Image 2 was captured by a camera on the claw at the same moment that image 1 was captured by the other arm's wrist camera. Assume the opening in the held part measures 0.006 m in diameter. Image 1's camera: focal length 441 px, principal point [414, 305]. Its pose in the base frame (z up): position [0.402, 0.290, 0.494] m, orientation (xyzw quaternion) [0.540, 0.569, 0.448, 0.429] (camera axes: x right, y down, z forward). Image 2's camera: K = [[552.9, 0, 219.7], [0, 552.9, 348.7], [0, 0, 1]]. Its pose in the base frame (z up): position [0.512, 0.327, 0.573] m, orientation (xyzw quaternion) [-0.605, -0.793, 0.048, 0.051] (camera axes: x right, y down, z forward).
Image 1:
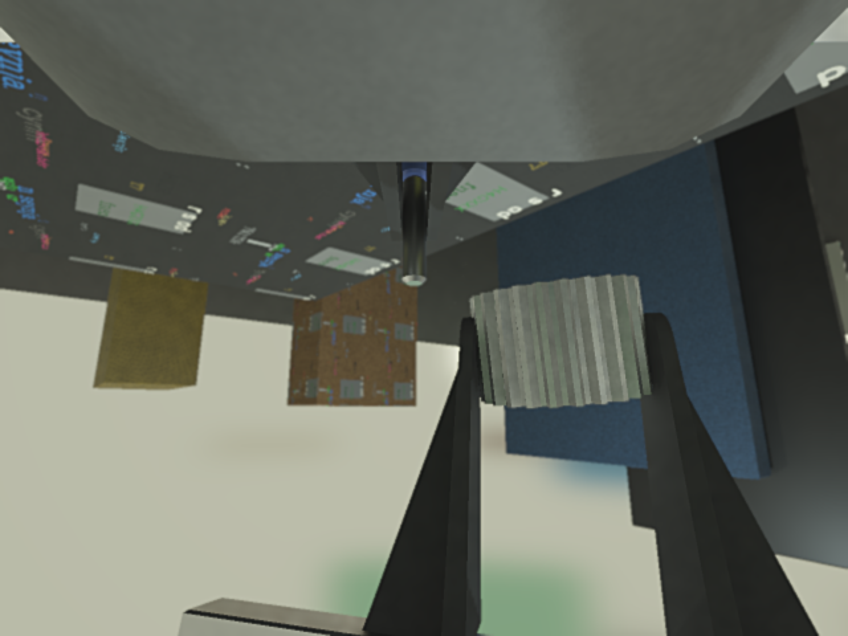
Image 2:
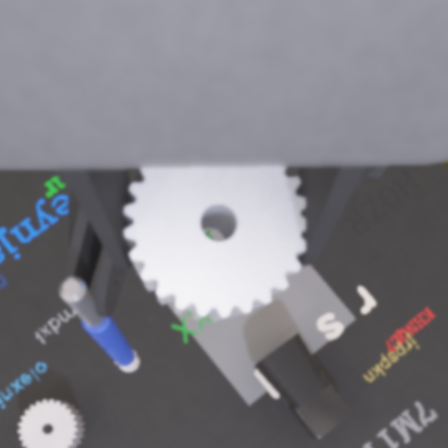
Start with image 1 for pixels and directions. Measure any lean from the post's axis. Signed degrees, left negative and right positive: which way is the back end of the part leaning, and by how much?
+4°

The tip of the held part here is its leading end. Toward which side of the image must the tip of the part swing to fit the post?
Right

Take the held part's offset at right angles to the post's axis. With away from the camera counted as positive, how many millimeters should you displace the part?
9 mm

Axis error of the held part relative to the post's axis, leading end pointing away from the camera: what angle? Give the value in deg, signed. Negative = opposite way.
-11

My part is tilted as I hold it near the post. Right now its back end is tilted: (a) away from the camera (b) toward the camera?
a
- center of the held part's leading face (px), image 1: [549, 290]
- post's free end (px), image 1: [414, 283]
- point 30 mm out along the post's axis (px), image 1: [414, 428]
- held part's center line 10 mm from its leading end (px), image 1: [556, 344]
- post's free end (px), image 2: [71, 287]
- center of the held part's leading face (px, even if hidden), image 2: [209, 244]
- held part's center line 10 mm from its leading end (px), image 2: [214, 234]
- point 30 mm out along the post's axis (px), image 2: [23, 226]
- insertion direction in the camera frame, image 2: [-0.04, 0.18, 0.98]
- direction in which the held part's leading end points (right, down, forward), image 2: [-0.09, -0.02, 1.00]
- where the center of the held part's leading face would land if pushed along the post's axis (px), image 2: [209, 254]
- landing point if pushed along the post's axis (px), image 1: [546, 261]
